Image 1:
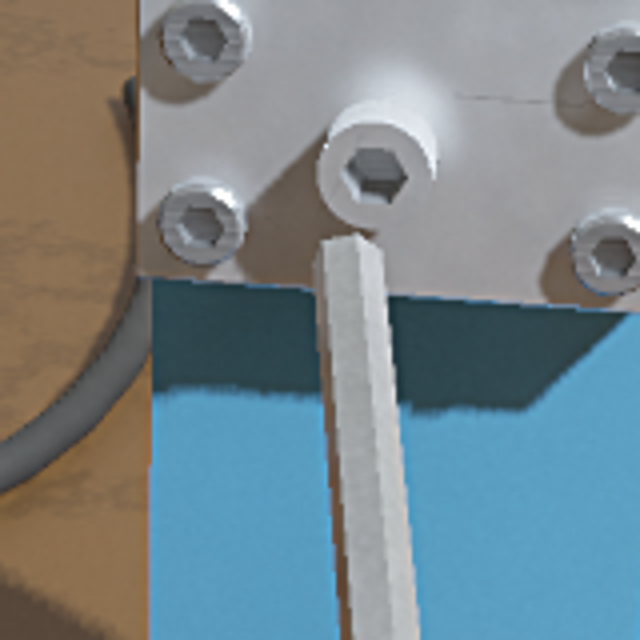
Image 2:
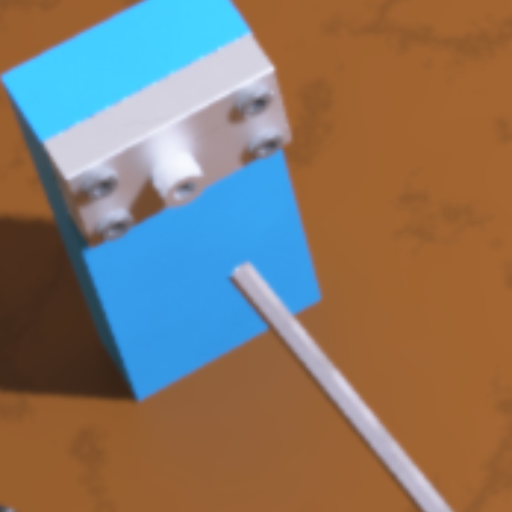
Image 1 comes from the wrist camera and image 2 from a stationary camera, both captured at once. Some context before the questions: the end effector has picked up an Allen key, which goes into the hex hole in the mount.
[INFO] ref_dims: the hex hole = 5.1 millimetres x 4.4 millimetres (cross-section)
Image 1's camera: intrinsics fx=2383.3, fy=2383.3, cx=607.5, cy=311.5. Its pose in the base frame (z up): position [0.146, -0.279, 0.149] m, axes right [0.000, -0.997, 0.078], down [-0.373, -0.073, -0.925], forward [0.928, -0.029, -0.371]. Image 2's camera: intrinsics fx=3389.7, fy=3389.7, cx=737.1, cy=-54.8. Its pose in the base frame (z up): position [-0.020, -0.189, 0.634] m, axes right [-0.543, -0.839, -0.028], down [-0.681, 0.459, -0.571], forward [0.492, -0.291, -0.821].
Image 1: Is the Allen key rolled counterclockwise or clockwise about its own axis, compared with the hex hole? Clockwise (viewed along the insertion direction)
Counterclockwise

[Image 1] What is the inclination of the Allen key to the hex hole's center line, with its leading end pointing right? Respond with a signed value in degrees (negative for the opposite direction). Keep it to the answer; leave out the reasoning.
-15

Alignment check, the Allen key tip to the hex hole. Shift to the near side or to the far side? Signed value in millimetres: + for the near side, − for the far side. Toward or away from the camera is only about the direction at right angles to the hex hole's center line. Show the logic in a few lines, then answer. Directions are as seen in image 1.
Image 1: leading end at (346, 254), hex hole at (374, 176)
Image 2: leading end at (237, 269), hex hole at (185, 190)
Let g be the gap along the axis, d the offset away from image 1's camera, and s the offset to the right in image 1
s ≈ -0.4 mm
In image 1 it looks 5.6 mm out along the axis: 0.33 g + 0.94 d = 5.6
In image 2 it looks 17.3 mm out along the axis: 0.85 g + 0.49 d + 0.19 s = 17.3
Solving: g = 21.3 mm, d = -1.5 mm
Final answer: -1.5

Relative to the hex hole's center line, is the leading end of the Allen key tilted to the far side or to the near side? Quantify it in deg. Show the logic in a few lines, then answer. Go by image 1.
Leading end at (346, 254)
20 mm back along its center line: (366, 486)
If it were straight, that would be at (312, 372)
The difference has a component of 110.1 px to the far side
At about 14.93 px/mm, that's 110.1 / 14.93 = 7.4 mm
Its rear end leans asin(7.4 / 20) = 22° that way, so its leading end points to the near side
Final answer: 22° to the near side

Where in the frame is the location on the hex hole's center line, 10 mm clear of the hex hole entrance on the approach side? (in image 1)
(362, 220)

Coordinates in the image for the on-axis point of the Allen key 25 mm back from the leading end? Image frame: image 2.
(323, 374)

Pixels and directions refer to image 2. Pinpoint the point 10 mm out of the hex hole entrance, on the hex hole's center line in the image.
(210, 229)

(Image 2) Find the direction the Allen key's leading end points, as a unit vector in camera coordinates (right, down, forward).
[-0.64, -0.77, 0.05]

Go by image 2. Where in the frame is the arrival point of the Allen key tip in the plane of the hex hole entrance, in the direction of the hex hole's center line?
(184, 186)

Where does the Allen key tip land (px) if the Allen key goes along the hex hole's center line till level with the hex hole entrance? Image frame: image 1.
(375, 156)
